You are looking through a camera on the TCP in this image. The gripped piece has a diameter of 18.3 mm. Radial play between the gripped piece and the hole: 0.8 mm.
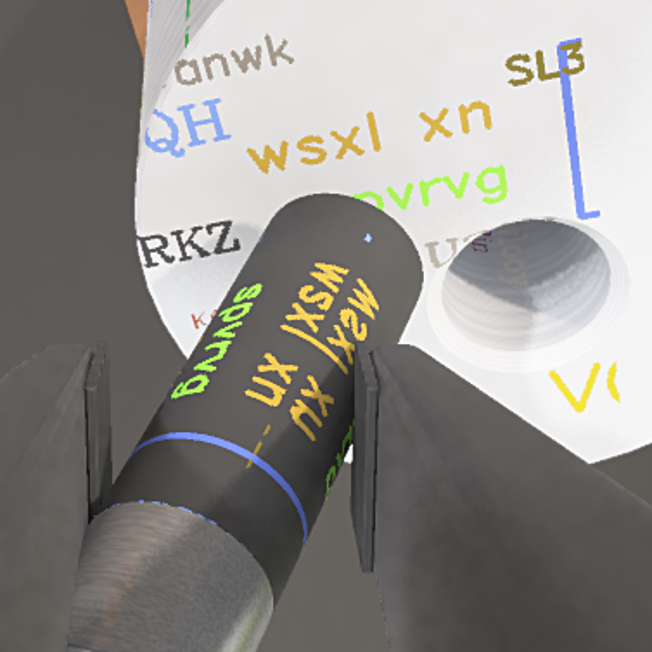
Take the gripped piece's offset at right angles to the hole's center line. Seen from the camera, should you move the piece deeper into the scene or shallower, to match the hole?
Deeper
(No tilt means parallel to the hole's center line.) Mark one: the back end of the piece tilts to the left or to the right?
left
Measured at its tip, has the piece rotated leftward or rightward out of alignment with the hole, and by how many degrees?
Rightward, 20°
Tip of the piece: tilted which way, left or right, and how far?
20° to the right
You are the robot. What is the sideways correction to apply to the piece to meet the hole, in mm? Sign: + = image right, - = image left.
+19.9 mm
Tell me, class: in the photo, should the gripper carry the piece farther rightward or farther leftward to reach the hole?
It should carry it farther rightward.
